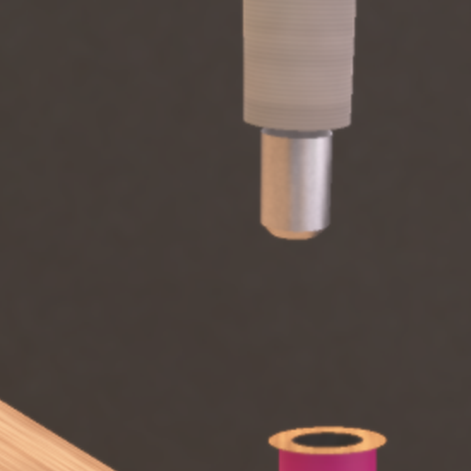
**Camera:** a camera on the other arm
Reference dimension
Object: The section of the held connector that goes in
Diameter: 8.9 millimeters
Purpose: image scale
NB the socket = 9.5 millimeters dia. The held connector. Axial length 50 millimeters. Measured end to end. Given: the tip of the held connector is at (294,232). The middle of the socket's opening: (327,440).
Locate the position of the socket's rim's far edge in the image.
(326,432)

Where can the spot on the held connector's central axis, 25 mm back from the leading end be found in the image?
(299,24)

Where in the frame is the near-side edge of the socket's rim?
(328,448)

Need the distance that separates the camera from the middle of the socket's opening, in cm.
12.8 cm

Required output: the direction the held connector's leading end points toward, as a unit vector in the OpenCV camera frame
[-0.04, 0.89, 0.46]

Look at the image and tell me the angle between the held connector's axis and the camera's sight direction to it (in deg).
74°

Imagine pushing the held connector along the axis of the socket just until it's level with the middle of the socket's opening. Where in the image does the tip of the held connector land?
(297,431)

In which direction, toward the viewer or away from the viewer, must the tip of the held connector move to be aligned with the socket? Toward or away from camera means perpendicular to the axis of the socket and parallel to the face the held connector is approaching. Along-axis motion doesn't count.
Toward

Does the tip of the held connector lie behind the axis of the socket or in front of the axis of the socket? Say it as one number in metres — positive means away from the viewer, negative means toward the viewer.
+0.005

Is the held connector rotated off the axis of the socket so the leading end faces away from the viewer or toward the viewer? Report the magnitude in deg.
Away, 15°

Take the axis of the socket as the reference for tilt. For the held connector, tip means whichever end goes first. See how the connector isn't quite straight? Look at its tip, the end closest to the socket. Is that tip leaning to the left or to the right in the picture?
Left

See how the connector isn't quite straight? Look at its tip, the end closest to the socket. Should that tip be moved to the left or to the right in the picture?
Right

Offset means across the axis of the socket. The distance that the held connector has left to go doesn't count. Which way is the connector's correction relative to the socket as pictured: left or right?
Right

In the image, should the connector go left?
No
